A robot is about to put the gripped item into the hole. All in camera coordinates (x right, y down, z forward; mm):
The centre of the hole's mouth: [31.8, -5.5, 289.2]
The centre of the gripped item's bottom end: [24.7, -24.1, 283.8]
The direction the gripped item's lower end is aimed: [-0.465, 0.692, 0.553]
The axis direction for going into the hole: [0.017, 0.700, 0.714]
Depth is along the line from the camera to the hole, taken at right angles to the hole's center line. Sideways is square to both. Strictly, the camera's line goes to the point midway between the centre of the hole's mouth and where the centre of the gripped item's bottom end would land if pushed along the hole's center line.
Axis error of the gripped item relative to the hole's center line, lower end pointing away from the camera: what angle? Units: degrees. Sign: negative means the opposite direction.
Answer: -11
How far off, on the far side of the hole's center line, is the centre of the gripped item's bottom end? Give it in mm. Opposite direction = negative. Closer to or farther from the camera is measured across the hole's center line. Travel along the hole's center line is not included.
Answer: 9
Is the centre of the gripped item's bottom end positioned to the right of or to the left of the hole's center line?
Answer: left
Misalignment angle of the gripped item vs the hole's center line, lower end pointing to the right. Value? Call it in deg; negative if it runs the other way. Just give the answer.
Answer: -28
